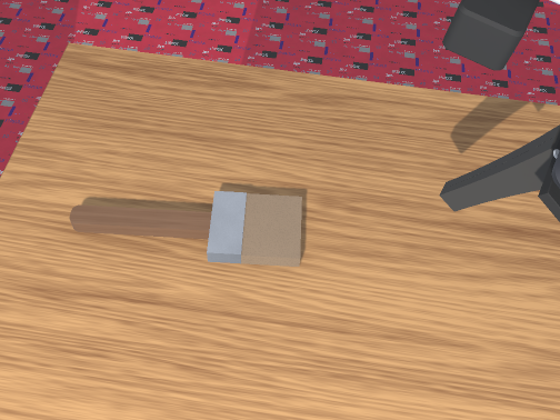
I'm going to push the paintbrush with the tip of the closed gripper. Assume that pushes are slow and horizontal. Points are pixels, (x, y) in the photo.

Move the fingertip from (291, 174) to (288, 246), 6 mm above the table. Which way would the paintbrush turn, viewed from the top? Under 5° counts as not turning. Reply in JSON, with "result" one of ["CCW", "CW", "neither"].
{"result": "CW"}
